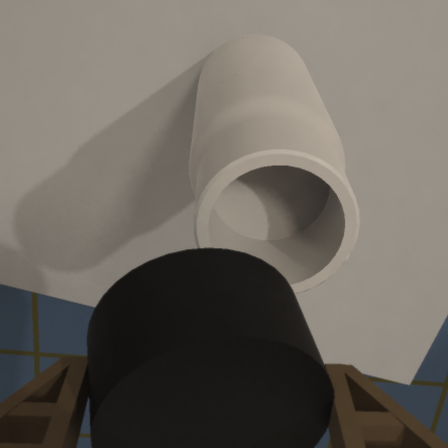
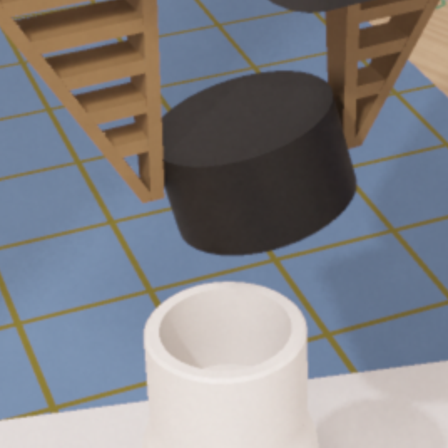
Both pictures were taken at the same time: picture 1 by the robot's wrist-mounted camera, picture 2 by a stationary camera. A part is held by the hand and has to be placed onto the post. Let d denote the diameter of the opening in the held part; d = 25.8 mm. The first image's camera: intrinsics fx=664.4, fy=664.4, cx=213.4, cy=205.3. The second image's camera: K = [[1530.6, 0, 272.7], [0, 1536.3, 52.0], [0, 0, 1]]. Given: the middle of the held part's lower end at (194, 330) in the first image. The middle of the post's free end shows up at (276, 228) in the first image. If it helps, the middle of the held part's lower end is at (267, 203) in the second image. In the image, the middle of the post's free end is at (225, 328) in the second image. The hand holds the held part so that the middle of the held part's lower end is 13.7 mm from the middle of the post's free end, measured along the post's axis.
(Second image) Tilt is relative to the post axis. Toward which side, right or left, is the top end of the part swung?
left
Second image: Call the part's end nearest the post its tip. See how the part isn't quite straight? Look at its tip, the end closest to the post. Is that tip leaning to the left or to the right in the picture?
Right
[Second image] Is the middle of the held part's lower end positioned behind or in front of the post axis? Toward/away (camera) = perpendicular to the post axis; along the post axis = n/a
behind
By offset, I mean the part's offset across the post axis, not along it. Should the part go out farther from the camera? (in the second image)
No
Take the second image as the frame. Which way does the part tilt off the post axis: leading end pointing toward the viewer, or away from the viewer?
toward
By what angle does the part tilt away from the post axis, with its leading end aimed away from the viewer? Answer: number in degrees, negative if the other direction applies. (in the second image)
-3
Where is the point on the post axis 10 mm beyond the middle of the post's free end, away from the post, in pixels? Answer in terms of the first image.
(282, 263)
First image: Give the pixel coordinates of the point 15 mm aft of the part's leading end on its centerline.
(215, 423)
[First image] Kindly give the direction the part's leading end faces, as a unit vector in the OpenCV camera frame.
[-0.18, -0.56, 0.81]
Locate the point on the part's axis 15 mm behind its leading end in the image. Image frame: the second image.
(241, 119)
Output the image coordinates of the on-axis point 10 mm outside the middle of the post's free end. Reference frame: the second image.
(223, 273)
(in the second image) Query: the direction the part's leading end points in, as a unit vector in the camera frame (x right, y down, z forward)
[0.26, 0.88, 0.40]
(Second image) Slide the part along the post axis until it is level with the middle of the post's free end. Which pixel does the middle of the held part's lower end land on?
(269, 277)
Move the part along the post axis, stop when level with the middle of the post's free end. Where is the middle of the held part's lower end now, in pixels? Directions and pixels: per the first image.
(197, 276)
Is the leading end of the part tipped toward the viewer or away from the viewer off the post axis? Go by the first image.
toward
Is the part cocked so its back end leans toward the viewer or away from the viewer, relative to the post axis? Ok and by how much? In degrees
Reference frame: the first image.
away, 9°
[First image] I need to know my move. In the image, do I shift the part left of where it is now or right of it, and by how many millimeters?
Right of it, 12.0 mm
